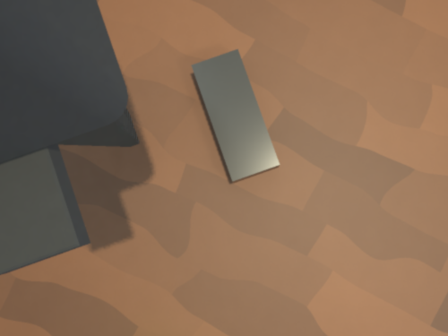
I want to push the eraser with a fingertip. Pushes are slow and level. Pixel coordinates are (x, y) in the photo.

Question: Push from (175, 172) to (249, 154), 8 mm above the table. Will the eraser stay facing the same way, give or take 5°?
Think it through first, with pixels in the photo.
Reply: In the photo, it goes mostly right.
The center of mass is at (235, 117).
The push's line passes below the center of mass.
Pushing right, below the center of mass, turns it counterclockwise.
Answer: No
